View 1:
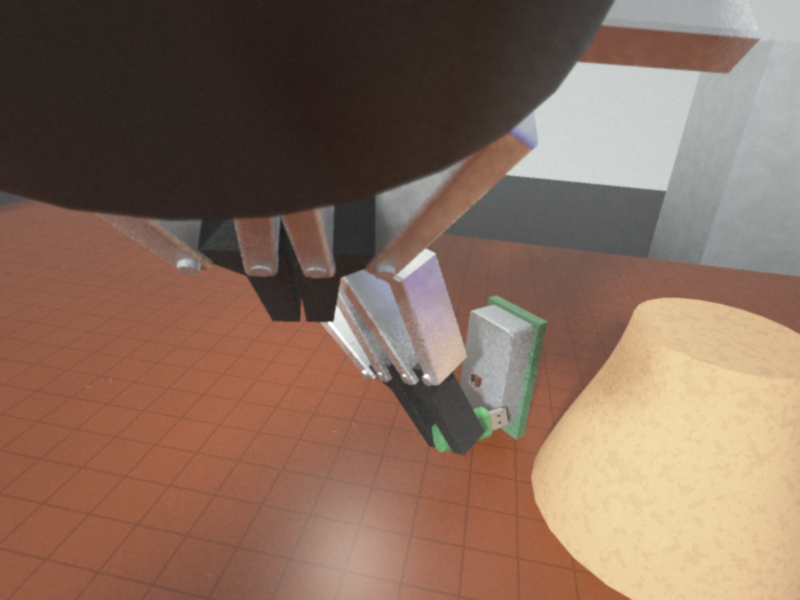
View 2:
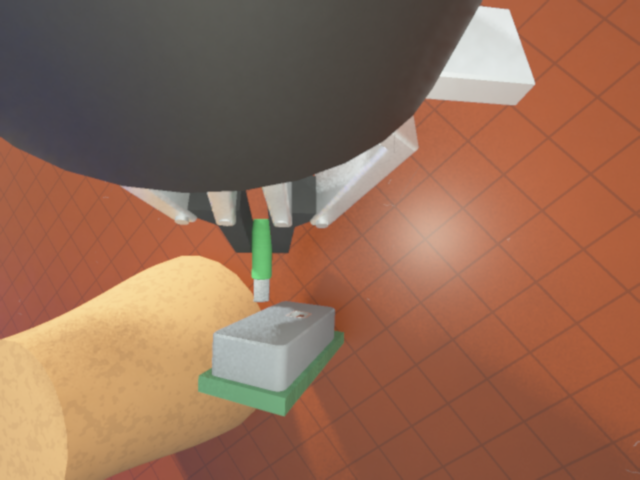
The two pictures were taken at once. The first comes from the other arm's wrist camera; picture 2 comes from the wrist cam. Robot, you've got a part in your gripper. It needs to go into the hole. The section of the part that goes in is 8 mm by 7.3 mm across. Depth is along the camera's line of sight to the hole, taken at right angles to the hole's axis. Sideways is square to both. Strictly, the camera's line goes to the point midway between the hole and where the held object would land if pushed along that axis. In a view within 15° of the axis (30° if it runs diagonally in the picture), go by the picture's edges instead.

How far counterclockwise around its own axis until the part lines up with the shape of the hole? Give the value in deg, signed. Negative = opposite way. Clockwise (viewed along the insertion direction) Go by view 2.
-27

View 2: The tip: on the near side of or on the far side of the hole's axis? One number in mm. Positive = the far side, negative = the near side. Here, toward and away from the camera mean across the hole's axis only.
15.7

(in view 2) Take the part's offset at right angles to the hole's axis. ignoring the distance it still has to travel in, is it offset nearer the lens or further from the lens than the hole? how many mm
further from the lens, 15.7 mm

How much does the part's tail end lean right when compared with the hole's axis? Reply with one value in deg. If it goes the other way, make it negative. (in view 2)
-1

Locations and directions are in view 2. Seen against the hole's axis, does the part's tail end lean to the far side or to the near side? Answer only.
Near side

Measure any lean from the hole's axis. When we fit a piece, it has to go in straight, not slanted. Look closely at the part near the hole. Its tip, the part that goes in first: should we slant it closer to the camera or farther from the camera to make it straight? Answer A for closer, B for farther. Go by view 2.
A
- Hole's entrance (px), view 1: [475, 381]
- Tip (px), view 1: [501, 415]
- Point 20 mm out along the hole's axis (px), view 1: [447, 392]
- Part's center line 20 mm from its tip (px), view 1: [472, 425]
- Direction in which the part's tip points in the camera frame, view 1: [0.82, -0.12, 0.56]
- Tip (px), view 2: [261, 299]
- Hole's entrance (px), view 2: [299, 314]
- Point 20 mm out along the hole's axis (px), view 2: [301, 272]
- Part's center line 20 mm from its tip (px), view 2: [262, 261]
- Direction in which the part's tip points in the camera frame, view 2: [-0.03, 0.99, 0.10]
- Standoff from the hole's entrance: 3.0 mm
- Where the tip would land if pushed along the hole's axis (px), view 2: [261, 305]
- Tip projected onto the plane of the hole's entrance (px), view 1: [506, 413]

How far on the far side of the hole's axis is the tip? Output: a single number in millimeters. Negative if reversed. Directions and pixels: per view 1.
-12.7

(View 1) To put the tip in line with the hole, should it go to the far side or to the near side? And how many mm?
12.7 mm to the far side
